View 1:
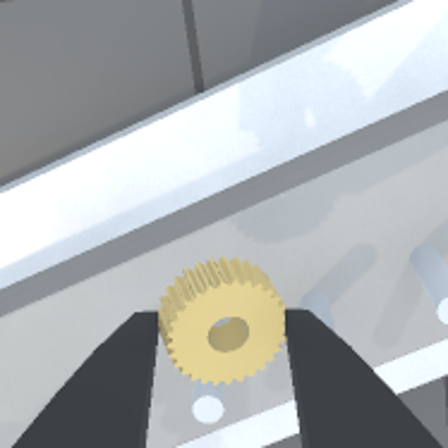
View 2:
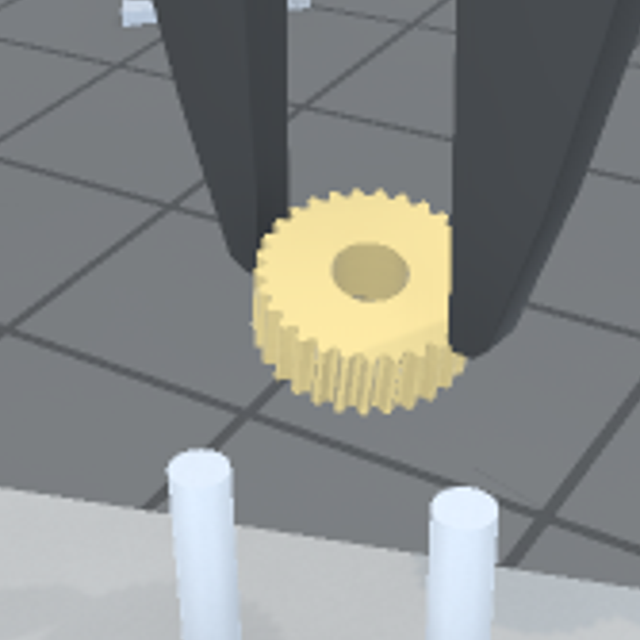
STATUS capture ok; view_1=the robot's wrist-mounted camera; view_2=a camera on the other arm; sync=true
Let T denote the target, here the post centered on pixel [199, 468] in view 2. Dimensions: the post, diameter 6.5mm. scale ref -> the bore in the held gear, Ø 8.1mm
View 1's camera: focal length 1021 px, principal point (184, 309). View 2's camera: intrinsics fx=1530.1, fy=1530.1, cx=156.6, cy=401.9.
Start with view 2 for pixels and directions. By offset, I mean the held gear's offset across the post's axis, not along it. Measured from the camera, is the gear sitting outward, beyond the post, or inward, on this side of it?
Outward

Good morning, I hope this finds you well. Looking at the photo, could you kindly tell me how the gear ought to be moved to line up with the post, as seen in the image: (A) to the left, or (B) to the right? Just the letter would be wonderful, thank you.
A

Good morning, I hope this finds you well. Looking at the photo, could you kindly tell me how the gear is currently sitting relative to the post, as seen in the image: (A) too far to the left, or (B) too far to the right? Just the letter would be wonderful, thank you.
B

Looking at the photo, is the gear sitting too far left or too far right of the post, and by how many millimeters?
Too far right, 17.5 mm

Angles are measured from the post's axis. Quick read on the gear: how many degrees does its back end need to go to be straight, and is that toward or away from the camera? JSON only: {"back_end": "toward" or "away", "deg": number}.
{"back_end": "away", "deg": 18}

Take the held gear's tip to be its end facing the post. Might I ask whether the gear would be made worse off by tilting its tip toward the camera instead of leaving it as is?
No

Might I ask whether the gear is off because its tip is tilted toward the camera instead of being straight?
No

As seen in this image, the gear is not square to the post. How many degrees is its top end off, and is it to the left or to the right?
4 degrees, to the right

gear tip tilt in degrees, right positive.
-4
